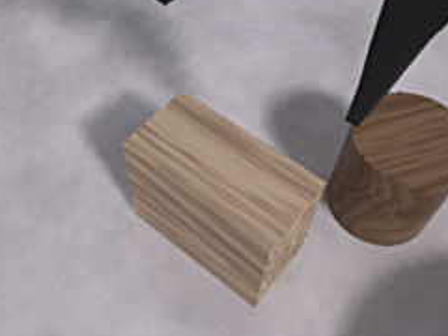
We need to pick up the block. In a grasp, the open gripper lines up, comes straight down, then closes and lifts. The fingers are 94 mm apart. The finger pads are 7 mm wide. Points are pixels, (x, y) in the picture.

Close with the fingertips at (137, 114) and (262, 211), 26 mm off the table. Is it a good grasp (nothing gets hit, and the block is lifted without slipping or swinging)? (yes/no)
no
